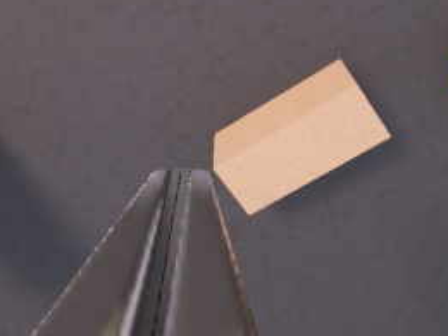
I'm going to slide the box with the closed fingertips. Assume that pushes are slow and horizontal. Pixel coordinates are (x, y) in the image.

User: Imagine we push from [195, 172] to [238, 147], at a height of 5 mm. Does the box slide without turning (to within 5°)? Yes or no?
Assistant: Yes
